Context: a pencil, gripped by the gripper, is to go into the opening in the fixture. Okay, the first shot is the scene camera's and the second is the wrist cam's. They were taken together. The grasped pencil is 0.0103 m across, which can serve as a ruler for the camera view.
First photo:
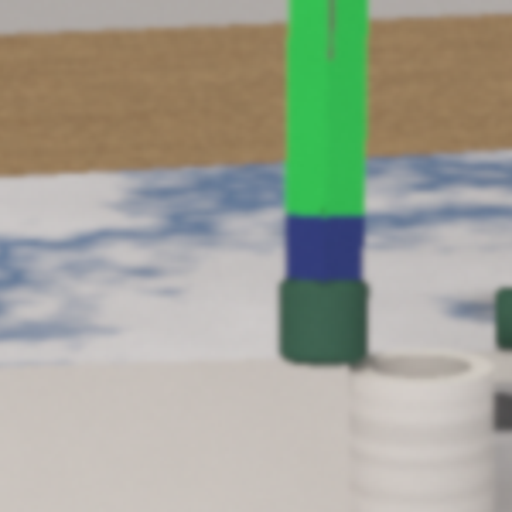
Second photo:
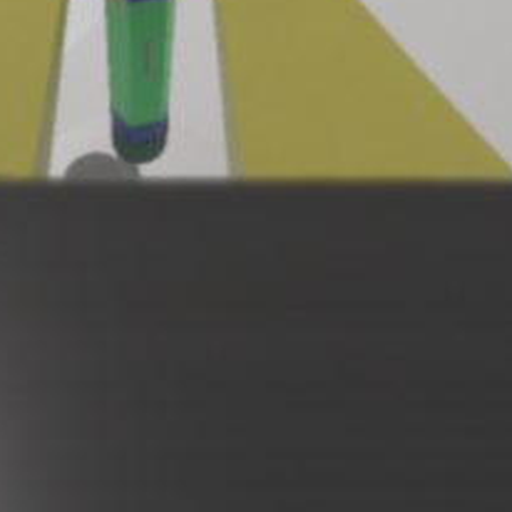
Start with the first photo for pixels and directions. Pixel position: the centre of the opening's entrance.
(421, 366)
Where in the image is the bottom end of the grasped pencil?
(322, 361)
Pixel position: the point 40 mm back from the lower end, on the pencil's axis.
(328, 7)
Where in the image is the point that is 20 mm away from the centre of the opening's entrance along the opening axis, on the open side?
(421, 193)
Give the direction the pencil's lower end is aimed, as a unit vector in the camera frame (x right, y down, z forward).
[-0.02, 0.99, 0.10]
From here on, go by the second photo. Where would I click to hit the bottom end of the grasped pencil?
(139, 138)
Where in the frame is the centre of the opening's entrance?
(94, 182)
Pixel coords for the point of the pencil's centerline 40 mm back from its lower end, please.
(140, 30)
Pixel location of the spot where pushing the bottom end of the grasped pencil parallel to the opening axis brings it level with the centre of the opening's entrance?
(139, 140)
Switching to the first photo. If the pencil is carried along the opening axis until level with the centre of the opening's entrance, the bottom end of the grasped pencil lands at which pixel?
(322, 367)
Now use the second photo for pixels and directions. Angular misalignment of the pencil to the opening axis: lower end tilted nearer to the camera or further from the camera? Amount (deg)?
Further, 6°
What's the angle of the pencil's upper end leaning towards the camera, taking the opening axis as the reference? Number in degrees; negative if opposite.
6
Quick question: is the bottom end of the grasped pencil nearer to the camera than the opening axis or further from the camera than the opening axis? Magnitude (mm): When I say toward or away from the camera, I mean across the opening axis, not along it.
Further, 6 mm
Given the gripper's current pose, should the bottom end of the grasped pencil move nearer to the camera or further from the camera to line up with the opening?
Nearer
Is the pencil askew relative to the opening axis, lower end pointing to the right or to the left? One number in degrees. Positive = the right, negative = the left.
-3
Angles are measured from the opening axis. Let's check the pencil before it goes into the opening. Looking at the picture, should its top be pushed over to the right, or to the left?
Left
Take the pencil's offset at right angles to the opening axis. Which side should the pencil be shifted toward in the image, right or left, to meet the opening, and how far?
Left, 9 mm
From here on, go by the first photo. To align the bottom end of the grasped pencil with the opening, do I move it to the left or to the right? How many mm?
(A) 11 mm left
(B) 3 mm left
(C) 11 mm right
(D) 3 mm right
C
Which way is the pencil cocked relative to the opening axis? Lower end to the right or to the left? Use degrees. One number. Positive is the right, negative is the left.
-1
